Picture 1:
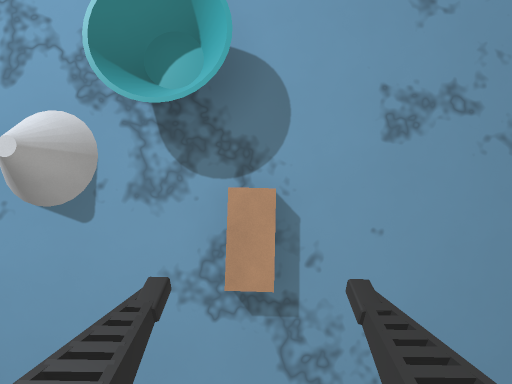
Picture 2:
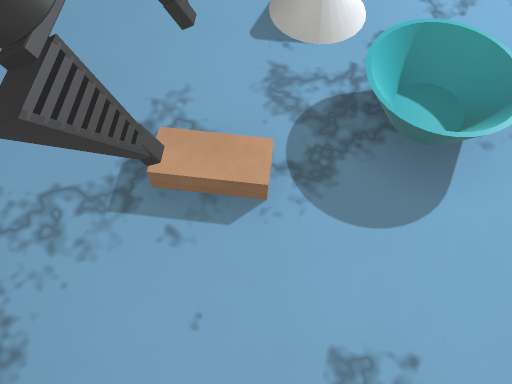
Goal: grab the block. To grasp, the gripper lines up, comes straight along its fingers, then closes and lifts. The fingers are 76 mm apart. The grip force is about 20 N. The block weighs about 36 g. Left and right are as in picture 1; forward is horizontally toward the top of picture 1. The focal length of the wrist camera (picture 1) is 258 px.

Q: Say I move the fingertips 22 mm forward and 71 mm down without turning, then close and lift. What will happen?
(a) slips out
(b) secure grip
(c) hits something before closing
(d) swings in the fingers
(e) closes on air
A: b

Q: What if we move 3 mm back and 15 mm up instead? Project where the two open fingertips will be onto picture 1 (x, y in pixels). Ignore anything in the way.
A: (157, 301) and (359, 303)

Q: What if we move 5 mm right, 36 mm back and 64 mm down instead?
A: (209, 312) and (322, 313)

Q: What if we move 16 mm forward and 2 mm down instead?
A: (173, 245) and (343, 247)
